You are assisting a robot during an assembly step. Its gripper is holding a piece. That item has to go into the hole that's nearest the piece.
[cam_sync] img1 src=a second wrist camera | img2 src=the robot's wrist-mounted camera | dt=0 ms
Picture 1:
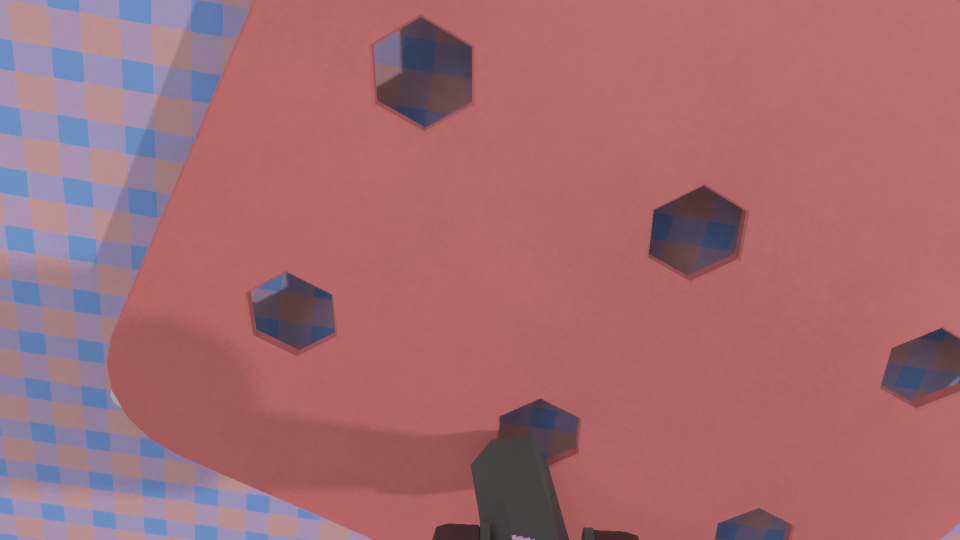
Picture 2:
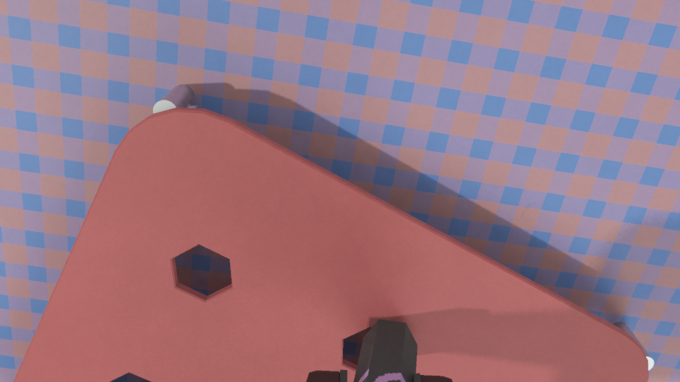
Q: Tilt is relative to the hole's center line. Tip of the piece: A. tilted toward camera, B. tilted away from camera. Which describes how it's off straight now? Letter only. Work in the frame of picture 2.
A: B
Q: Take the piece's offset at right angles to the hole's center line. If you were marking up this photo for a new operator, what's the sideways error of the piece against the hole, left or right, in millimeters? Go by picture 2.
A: Right, 5 mm
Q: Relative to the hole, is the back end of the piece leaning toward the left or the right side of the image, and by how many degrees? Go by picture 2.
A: Toward the left side, 9 degrees
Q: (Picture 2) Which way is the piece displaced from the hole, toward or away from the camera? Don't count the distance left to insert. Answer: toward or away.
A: toward
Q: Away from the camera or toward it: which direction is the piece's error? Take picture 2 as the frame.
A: Toward the camera.
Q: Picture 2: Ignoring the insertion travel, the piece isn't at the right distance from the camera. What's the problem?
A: It's too close to the camera.
